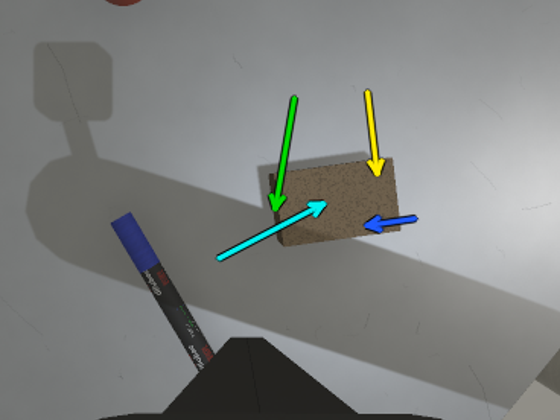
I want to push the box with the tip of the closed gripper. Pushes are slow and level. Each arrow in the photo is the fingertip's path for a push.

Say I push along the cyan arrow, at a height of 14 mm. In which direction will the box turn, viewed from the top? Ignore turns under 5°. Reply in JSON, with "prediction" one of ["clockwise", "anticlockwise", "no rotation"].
{"prediction": "no rotation"}
